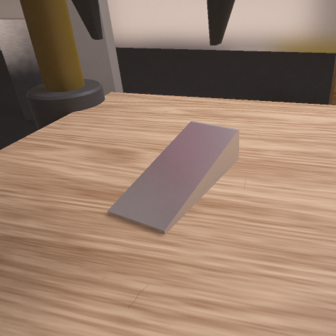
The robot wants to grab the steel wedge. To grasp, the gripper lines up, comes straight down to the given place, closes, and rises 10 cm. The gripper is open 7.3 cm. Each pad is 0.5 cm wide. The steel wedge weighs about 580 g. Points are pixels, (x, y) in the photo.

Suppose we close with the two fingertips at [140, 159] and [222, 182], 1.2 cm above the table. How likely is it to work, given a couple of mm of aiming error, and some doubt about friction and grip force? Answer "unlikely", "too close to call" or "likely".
likely
